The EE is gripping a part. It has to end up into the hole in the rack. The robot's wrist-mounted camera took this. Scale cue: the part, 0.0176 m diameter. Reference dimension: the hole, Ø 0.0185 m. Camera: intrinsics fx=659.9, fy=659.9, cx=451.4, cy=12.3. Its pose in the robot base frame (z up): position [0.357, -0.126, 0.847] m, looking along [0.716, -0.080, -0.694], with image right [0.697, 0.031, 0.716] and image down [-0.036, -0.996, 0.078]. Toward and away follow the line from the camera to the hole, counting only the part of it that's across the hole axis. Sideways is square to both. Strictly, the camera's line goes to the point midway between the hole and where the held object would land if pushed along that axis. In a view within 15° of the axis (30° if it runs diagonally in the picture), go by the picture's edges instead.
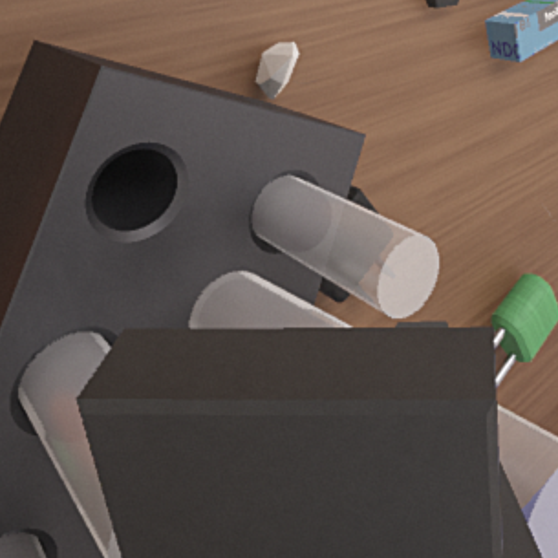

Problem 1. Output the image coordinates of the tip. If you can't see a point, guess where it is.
(228, 313)
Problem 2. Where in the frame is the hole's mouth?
(139, 191)
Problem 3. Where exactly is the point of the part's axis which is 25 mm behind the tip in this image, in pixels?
(289, 353)
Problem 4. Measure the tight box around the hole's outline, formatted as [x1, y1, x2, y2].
[94, 150, 180, 233]
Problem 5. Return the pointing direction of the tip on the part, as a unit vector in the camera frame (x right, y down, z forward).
[-0.69, 0.03, 0.72]
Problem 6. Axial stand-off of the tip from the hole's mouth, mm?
22.1 mm
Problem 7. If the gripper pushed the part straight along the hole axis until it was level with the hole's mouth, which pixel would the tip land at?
(183, 276)
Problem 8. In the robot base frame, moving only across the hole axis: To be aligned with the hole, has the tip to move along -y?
No
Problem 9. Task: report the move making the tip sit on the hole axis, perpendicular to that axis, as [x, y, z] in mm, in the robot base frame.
[-9.8, 22.6, 0.0]
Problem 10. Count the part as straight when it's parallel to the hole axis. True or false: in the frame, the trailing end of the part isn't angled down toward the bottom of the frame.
True
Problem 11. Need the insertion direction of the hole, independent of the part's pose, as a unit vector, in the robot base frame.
[0.00, 0.00, -1.00]
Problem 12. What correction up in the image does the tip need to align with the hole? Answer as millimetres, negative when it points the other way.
8.2
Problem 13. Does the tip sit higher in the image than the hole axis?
No
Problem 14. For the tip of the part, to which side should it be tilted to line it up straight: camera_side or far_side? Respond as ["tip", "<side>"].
["tip", "camera_side"]
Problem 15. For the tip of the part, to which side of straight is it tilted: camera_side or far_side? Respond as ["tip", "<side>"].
["tip", "far_side"]
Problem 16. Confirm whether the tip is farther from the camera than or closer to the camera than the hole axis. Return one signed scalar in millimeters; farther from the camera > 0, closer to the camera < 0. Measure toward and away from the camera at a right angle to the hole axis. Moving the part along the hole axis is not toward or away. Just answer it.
23.3
